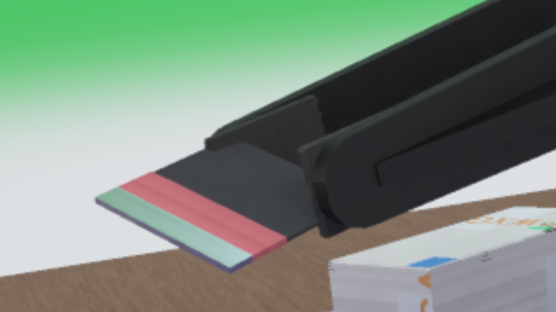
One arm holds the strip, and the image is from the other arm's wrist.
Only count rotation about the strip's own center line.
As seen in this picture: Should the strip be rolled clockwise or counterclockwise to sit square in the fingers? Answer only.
Counterclockwise
